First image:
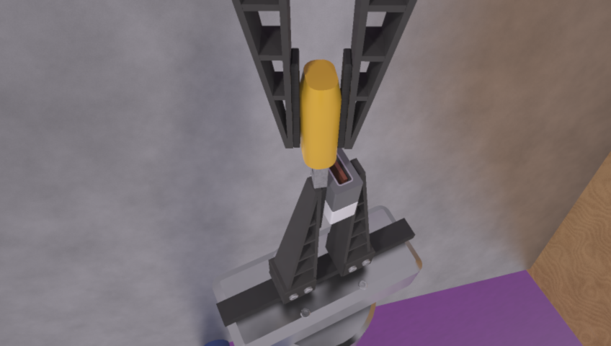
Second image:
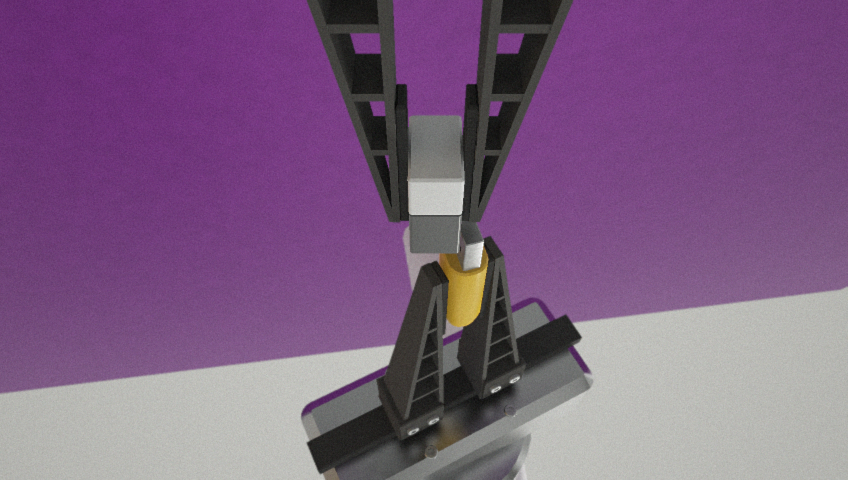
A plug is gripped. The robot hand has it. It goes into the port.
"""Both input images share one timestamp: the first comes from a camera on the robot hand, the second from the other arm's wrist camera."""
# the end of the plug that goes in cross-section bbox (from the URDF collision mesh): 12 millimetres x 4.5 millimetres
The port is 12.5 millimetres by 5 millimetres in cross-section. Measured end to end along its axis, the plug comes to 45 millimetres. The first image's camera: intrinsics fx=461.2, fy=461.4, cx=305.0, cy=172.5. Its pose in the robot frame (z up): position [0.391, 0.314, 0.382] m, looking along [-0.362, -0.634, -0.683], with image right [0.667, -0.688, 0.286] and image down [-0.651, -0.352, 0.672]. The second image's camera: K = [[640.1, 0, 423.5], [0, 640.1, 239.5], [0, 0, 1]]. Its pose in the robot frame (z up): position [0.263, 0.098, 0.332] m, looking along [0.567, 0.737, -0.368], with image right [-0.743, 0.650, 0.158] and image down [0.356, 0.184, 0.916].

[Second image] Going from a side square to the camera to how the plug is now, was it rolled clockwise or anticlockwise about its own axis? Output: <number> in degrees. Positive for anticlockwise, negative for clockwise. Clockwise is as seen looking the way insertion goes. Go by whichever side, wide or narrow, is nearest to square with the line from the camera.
-23

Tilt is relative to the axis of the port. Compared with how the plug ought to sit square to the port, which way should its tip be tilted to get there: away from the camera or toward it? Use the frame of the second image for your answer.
Away from the camera

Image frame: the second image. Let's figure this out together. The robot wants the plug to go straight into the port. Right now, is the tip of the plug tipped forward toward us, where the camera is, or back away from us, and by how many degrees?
Forward toward us, 4 degrees.

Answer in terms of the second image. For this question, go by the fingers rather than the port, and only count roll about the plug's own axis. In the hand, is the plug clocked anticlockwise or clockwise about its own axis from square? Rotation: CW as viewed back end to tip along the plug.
anticlockwise

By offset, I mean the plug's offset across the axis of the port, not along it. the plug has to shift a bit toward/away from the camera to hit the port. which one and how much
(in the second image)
toward, 1 mm

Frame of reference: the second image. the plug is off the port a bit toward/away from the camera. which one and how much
away, 1 mm

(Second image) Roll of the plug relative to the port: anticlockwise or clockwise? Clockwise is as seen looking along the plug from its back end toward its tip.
clockwise

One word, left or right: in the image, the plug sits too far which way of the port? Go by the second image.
right

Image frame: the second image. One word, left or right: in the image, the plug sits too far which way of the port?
right

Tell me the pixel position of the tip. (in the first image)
(317, 173)

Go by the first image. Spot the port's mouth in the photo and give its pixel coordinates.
(337, 168)

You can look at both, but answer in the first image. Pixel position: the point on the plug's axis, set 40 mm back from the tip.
(320, 88)

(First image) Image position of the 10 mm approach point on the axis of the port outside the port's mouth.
(339, 152)

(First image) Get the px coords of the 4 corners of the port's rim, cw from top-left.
(322, 157), (335, 152), (352, 179), (339, 185)

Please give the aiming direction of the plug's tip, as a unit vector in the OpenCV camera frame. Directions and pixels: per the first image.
[0.00, 0.57, 0.82]

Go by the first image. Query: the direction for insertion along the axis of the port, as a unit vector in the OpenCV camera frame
[-0.03, 0.52, 0.86]

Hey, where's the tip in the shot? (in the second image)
(466, 222)

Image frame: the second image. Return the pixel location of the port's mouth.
(434, 220)

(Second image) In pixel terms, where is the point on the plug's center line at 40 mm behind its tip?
(458, 300)

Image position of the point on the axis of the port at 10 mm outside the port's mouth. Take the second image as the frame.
(433, 246)

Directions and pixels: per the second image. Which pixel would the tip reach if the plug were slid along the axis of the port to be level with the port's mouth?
(466, 219)

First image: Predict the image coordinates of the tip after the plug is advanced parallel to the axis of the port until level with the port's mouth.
(317, 175)
